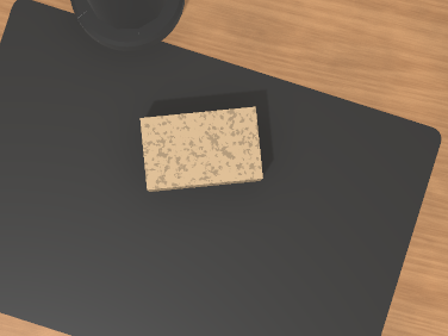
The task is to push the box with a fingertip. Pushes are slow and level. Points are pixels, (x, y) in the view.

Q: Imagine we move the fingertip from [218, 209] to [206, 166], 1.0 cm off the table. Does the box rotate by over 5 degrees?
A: No.
